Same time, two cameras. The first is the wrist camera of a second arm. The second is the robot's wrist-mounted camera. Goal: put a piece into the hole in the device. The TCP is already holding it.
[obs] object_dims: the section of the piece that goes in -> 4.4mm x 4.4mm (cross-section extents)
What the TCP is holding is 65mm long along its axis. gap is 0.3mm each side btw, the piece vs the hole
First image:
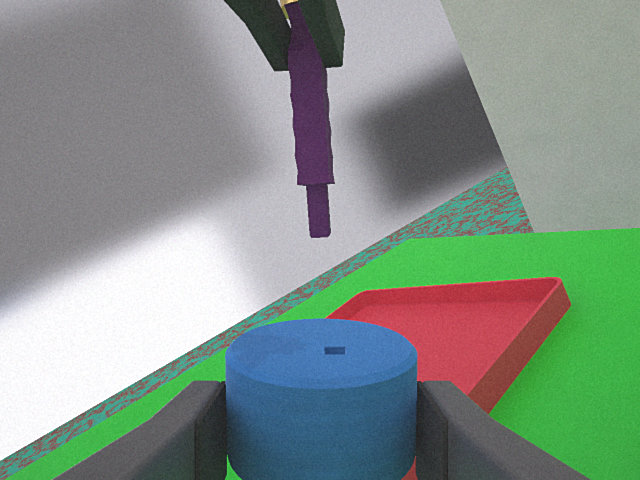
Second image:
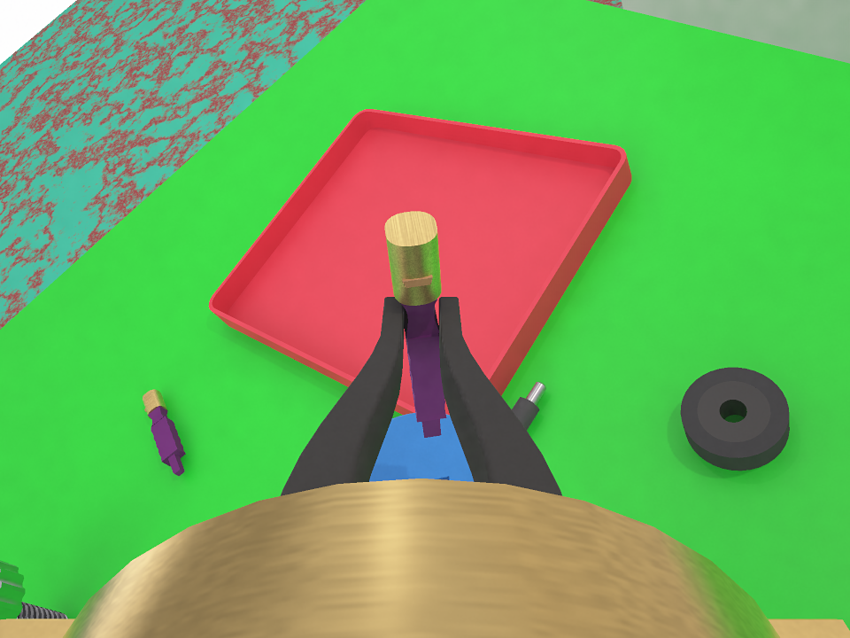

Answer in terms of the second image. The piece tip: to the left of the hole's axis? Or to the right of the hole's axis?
left
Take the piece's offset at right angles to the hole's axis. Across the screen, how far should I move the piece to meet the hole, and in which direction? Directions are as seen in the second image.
3.3 mm to the right
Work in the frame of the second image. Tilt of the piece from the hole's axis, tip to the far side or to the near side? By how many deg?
far side, 1°
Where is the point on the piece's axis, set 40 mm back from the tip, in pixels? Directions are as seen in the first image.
(307, 55)
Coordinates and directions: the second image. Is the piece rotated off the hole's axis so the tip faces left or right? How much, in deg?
right, 4°
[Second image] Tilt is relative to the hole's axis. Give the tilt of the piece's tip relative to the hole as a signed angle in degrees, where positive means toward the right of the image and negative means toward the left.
+4°
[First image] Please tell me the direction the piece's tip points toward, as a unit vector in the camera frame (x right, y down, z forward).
[0.07, 0.99, 0.08]
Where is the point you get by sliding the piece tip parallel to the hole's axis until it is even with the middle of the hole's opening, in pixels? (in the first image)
(320, 349)
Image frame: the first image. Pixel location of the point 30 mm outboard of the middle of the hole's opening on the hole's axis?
(335, 220)
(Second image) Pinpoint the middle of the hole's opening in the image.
(442, 485)
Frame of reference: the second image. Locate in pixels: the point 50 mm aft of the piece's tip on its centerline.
(416, 285)
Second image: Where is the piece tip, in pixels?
(431, 430)
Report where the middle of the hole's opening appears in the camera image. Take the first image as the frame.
(335, 350)
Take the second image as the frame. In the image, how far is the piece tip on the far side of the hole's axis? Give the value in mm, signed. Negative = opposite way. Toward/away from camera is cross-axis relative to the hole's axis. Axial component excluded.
-0.8
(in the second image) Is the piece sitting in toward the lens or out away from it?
in
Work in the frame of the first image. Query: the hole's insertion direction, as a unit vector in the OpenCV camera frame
[0.00, 1.00, 0.09]
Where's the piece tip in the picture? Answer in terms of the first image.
(320, 237)
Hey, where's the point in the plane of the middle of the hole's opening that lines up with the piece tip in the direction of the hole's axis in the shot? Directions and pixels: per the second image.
(430, 487)
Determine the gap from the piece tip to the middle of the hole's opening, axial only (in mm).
26.3 mm
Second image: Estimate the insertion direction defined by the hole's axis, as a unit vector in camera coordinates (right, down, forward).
[0.00, 0.72, 0.70]
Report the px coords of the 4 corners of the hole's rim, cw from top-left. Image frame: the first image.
(324, 346), (345, 346), (346, 354), (324, 354)
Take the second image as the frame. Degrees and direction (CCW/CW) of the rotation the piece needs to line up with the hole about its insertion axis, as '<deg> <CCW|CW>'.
7 CCW
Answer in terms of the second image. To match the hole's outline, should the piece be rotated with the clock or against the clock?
against
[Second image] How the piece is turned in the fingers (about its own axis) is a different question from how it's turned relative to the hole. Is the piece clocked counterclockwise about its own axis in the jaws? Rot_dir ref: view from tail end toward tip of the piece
yes
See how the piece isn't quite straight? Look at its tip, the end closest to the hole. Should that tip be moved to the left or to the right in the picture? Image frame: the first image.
Left
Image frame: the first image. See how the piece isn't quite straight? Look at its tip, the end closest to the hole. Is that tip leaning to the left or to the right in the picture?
Right
